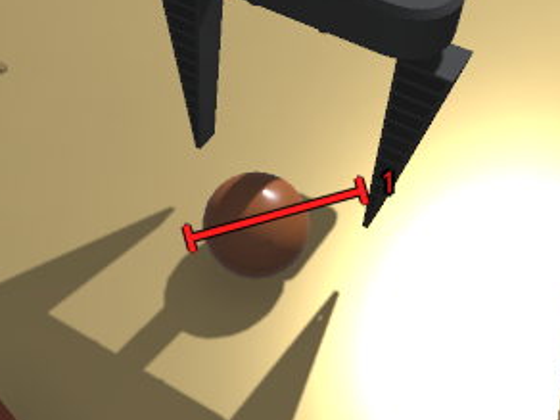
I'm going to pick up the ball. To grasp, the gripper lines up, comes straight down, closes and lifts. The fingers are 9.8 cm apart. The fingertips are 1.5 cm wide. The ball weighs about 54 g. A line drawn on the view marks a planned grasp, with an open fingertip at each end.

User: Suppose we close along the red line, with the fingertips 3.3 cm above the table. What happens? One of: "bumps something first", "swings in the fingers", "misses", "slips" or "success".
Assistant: success
